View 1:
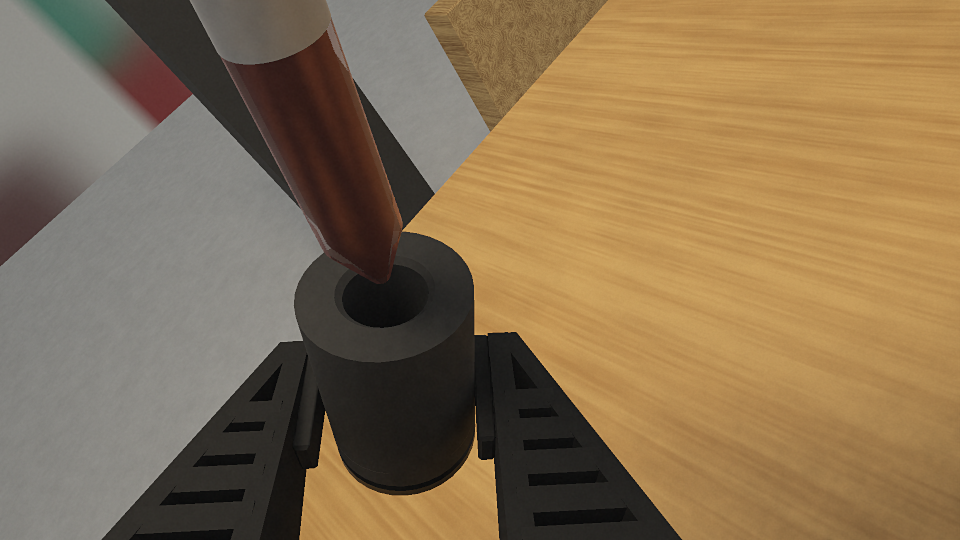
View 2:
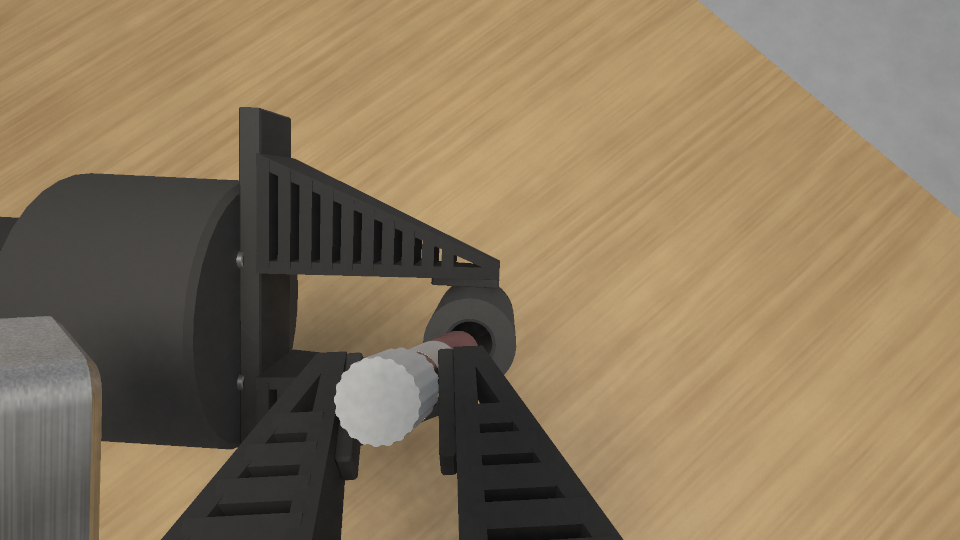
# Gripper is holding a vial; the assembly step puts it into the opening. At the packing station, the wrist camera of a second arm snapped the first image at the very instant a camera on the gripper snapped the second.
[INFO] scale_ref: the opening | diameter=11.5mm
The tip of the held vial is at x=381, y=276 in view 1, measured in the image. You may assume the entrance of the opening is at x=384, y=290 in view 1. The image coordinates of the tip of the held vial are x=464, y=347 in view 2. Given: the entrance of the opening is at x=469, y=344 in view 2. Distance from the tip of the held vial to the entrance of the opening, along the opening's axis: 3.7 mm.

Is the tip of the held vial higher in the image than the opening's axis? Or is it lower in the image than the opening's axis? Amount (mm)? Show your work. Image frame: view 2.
Tip at x=464, y=347, opening at x=469, y=344
Gap along the axis ≈ 3.7 mm
Pushed straight in, it lands at x=465, y=344
Its miss has a component of 0.4 px toward the top of the picture
Scale that way ≈ 3.87 px/mm
Offset = 0.4 / 3.87 = 0.1 mm
Final answer: Higher, 0.1 mm

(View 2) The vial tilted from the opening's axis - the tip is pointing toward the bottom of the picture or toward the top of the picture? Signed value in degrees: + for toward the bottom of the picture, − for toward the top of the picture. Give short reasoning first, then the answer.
Tip at x=464, y=347
50 mm back along its center line: x=413, y=379
If it were straight, that would be at x=446, y=424
The difference has a component of 43.3 px toward the top of the picture
At about 5.79 px/mm, that's 43.3 / 5.79 = 7.5 mm
Its back end leans asin(7.5 / 50) = 9° that way, so its tip points toward the bottom of the picture
Final answer: 9

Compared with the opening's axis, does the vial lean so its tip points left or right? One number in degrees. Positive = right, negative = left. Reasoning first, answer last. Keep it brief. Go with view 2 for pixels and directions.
Tip at x=464, y=347
50 mm back along its center line: x=413, y=379
If it were straight, that would be at x=446, y=424
The difference has a component of 33.1 px left
At about 5.99 px/mm, that's 33.1 / 5.99 = 5.5 mm
Its back end leans asin(5.5 / 50) = 6° that way, so its tip points right
Final answer: 6

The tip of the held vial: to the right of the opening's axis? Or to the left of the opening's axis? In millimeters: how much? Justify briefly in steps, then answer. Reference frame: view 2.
Tip at x=464, y=347, opening at x=469, y=344
Gap along the axis ≈ 3.7 mm
Pushed straight in, it lands at x=465, y=344
Its miss has a component of 4.2 px left
Scale that way ≈ 3.96 px/mm
Offset = 4.2 / 3.96 = 1.1 mm
Final answer: Left, 1.1 mm
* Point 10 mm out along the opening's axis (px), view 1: x=376, y=233
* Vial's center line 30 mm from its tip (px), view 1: x=292, y=73
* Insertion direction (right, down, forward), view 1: [0.00, 0.71, 0.71]
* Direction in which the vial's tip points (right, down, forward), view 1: [0.14, 0.61, 0.78]
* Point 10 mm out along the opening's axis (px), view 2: x=467, y=355
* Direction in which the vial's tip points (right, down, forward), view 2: [0.14, 0.02, 0.99]
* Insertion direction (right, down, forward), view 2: [0.04, -0.13, 0.99]
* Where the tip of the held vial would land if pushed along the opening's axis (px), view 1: x=384, y=295
